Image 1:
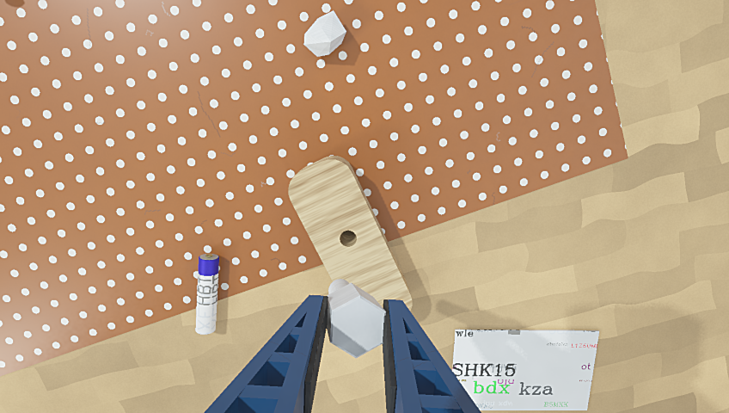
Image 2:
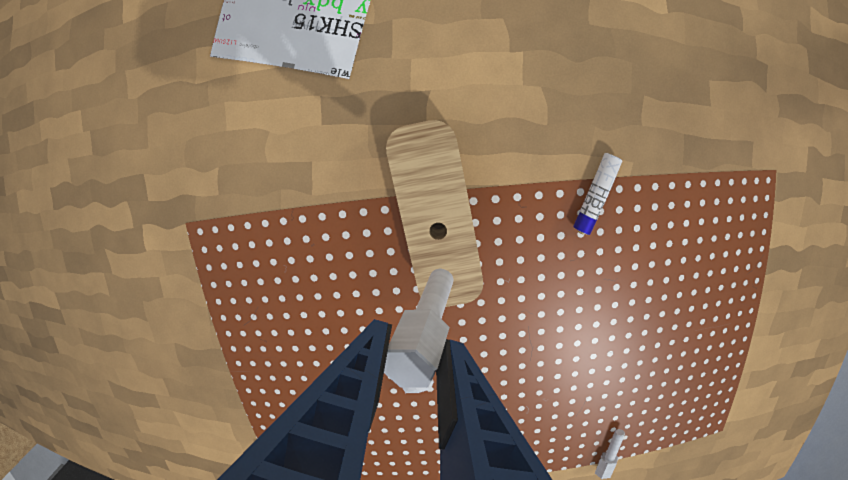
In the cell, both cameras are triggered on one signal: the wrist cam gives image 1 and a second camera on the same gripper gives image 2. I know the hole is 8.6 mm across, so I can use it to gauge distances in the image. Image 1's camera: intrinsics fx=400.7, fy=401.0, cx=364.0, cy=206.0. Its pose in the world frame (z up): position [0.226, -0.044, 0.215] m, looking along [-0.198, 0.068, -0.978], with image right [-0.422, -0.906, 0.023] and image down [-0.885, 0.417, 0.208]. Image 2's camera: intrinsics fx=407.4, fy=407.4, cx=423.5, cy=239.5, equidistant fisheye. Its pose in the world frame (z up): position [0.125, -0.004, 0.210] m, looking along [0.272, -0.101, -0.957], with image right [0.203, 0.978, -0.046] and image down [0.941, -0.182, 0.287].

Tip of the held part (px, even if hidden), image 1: x=339, y=290
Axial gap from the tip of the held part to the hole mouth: 60.7 mm
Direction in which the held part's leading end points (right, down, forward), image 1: [-0.16, 0.00, 0.99]
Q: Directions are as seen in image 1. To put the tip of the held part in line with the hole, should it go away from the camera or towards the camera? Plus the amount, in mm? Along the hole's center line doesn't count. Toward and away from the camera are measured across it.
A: Towards, 0.9 mm
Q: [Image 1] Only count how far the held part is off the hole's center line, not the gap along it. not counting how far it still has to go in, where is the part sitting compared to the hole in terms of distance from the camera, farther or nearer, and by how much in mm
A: farther, 0.9 mm
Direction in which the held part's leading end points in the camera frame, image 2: [0.23, -0.44, 0.87]
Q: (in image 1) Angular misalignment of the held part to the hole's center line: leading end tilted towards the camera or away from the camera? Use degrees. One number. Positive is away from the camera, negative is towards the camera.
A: 13
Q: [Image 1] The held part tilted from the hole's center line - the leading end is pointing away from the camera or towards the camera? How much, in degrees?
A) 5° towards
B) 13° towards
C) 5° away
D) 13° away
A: D
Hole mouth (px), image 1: x=348, y=238
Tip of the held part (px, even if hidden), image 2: x=441, y=278
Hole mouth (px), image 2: x=438, y=231
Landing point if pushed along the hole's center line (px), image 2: x=442, y=230
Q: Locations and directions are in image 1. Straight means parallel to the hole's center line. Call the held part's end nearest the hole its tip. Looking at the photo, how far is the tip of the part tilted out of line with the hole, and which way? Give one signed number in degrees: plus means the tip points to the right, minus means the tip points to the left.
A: -7°
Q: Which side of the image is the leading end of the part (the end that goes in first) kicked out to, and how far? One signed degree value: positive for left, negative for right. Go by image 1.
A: 7°
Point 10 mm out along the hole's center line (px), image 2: x=437, y=237
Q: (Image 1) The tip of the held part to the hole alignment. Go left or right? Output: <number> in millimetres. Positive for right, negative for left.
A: 1.8
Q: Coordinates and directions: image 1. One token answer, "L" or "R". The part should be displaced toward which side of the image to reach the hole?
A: R
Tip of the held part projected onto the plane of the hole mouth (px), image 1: x=344, y=240
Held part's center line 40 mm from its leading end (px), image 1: x=355, y=321
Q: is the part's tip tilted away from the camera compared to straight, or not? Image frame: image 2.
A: no
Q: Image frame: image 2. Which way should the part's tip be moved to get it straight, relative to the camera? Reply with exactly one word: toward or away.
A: away
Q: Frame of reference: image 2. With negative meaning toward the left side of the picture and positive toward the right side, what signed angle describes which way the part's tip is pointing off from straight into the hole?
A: +10°
